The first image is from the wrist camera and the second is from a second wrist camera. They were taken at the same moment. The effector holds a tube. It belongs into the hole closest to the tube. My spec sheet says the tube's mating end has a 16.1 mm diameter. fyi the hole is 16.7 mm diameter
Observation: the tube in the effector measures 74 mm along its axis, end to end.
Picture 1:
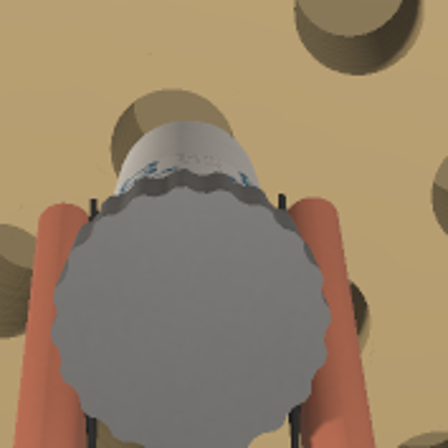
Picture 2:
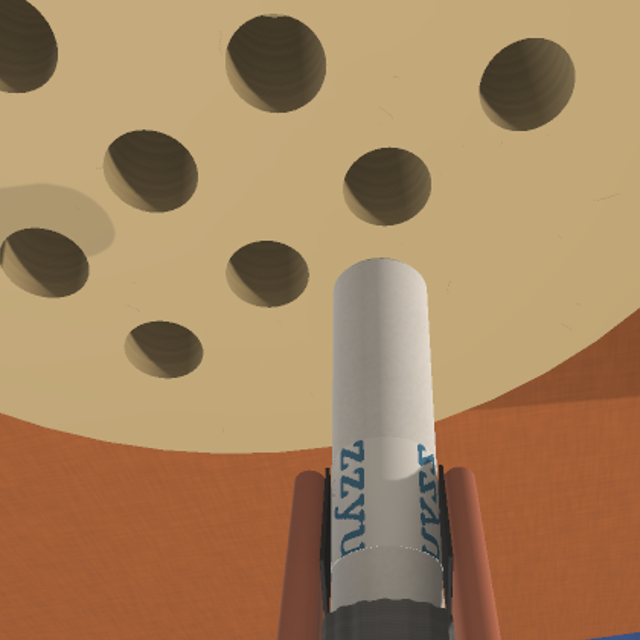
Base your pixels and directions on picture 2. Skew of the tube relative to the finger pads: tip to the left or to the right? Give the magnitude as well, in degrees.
0°

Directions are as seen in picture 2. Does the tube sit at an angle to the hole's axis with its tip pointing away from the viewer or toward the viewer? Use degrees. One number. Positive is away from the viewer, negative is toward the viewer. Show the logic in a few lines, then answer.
Tip at [380, 289]
50 mm back along its center line: [386, 543]
If it were straight, that would be at [408, 521]
The difference has a component of 21.2 px away from the viewer
At about 4.03 px/mm, that's 21.2 / 4.03 = 5.3 mm
Its rear end leans asin(5.3 / 50) = 6° that way, so its tip points toward the viewer
So: -6

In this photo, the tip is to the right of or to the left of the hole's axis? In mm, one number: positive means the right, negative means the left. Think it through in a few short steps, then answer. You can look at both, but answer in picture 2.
Tip at [380, 289], hole at [387, 188]
Gap along the axis ≈ 26.3 mm
Pushed straight in, it lands at [368, 196]
Its miss has a component of 19.8 px to the left
Scale that way ≈ 5.34 px/mm
Offset = 19.8 / 5.34 = 3.7 mm
So: -3.7

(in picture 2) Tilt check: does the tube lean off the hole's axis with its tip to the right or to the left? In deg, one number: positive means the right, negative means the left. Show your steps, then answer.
Tip at [380, 289]
50 mm back along its center line: [386, 543]
If it were straight, that would be at [408, 521]
The difference has a component of 26.4 px to the left
At about 6.89 px/mm, that's 26.4 / 6.89 = 3.8 mm
Its rear end leans asin(3.8 / 50) = 4° that way, so its tip points to the right
So: 4

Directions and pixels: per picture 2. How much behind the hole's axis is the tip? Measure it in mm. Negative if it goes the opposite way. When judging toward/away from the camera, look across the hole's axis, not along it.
1.1
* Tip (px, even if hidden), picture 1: [187, 188]
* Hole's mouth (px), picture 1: [172, 150]
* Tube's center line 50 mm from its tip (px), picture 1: [189, 265]
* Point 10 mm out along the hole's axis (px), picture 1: [167, 168]
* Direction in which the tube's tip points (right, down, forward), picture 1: [0.00, -0.22, 0.98]
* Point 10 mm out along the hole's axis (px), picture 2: [392, 221]
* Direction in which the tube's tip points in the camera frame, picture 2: [-0.02, -0.88, 0.48]
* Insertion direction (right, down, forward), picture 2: [-0.09, -0.82, 0.57]
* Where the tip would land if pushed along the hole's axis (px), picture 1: [199, 139]

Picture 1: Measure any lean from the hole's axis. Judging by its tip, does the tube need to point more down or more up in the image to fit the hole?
up

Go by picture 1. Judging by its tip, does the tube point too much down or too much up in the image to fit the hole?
down
